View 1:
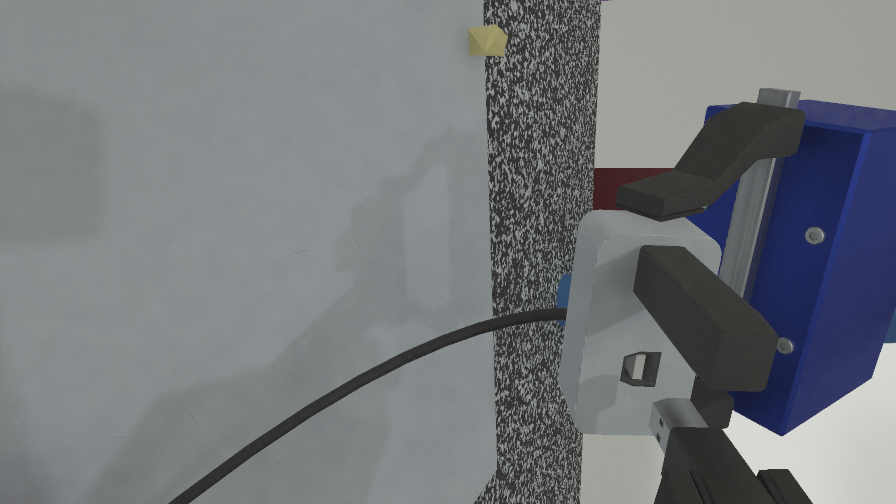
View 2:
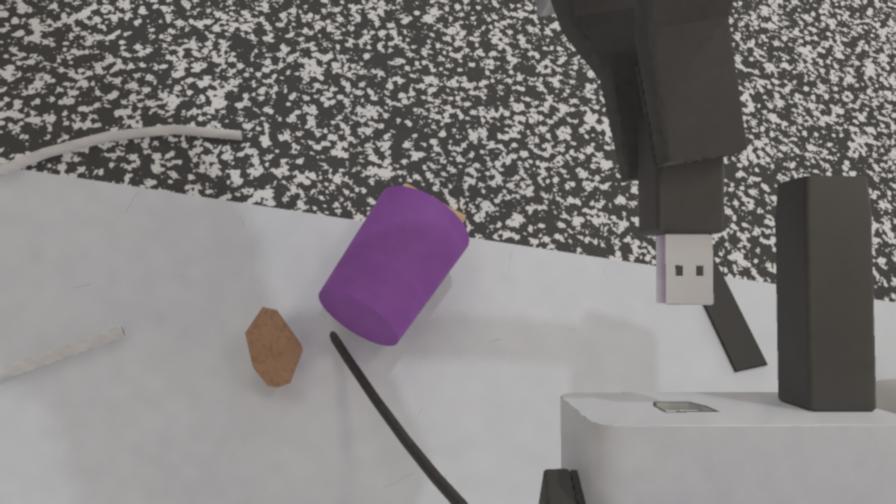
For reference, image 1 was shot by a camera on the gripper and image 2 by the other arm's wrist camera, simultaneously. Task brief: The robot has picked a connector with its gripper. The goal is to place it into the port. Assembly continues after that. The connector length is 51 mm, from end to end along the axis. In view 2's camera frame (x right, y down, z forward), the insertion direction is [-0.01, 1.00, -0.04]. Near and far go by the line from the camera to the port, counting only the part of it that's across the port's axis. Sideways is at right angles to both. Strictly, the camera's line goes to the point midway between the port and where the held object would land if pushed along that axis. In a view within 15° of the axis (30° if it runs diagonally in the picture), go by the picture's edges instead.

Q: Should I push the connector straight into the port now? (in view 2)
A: Yes. It's lined up and straight, so push it straight in.
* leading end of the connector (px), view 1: (667, 413)
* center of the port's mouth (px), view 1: (640, 369)
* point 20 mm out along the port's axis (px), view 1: (671, 421)
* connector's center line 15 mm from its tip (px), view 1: (696, 461)
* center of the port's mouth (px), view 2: (681, 406)
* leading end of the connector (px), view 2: (680, 304)
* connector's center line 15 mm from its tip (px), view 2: (679, 217)
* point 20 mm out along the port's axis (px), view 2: (680, 289)
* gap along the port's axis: 18 mm
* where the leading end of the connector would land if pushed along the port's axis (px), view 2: (681, 406)
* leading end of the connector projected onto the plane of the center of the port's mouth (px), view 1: (640, 369)
